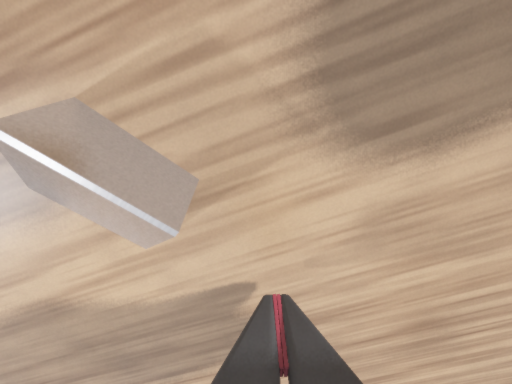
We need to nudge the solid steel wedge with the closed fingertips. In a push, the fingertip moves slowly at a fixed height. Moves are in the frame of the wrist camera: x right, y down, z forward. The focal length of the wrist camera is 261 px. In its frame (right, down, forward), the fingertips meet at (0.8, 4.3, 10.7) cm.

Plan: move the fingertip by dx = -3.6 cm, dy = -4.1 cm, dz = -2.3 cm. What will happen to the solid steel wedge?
It slides, and turns counterclockwise by about 10° (seen from above).

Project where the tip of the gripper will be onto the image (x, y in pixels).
(168, 201)
